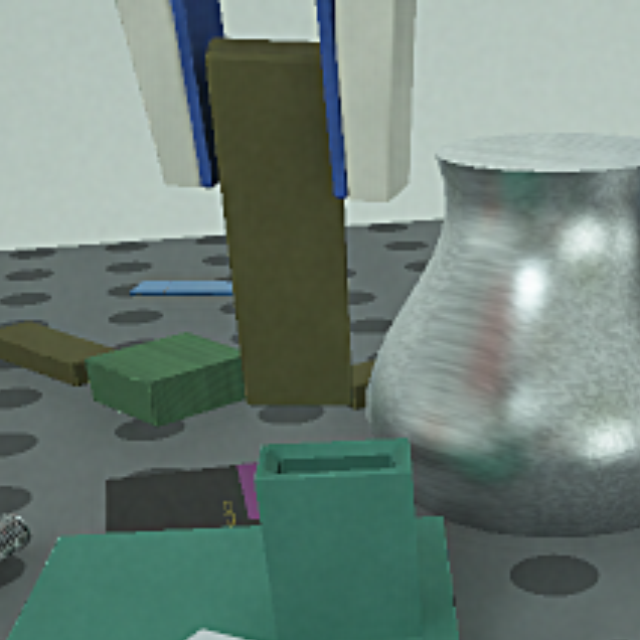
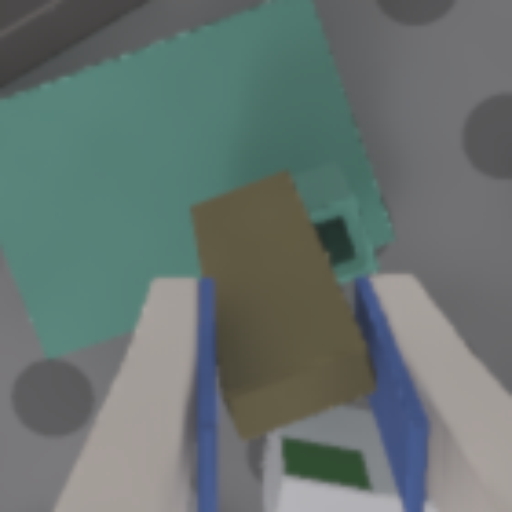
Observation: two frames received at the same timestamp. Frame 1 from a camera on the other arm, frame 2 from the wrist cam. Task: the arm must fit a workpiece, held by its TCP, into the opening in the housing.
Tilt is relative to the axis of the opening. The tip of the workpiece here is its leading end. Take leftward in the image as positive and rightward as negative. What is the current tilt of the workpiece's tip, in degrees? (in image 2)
5°

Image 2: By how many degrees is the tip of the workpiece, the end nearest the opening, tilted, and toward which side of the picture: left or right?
5° to the left

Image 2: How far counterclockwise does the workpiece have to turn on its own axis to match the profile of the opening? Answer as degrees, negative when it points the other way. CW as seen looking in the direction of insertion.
0

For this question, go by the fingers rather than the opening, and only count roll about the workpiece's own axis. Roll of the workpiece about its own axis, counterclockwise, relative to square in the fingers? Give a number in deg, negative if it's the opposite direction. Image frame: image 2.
20

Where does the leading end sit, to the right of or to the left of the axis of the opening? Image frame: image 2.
left

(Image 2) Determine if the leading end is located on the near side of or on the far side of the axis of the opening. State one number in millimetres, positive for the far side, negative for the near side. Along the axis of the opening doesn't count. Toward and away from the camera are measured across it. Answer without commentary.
-12.2

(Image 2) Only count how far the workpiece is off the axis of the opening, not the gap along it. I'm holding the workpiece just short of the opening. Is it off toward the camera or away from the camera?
It's off toward the camera.

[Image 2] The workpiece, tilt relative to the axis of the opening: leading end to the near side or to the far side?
near side

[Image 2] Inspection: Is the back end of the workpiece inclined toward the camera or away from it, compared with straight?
The back end is inclined 11° away from the camera.

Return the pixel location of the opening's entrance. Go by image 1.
(334,456)

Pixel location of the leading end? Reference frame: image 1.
(300,396)

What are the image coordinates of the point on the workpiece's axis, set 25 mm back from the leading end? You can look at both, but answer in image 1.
(288,253)

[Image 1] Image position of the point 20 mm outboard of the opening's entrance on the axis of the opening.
(321,334)

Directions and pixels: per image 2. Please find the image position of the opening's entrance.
(300,256)

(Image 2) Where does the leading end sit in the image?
(245,204)

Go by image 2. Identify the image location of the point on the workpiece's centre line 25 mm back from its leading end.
(267,275)

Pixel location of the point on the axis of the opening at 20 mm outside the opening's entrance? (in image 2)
(309,294)

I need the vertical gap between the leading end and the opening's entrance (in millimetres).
5.8 mm

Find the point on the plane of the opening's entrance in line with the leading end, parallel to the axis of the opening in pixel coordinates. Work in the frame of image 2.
(245,196)

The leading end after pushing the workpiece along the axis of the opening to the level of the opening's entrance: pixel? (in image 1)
(304,428)
